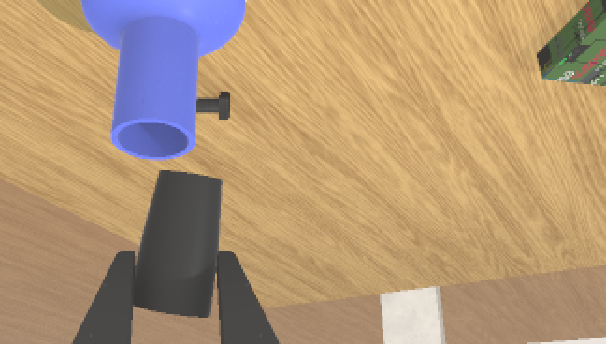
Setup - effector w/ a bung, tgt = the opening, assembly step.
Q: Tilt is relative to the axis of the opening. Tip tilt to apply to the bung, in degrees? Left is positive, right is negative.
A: +5.4°
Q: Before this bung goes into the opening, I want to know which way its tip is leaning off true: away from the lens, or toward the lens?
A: Toward the lens
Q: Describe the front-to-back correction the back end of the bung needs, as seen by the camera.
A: Leaning toward the camera
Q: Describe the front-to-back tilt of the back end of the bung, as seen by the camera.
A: Leaning away from the camera
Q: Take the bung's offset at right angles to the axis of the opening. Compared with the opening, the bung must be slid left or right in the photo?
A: Left
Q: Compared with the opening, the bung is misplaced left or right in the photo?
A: Right
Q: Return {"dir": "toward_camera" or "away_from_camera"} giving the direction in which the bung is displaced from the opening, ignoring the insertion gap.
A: {"dir": "toward_camera"}
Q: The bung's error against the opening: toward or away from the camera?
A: Toward
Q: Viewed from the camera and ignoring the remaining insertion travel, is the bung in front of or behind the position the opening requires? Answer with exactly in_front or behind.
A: in_front
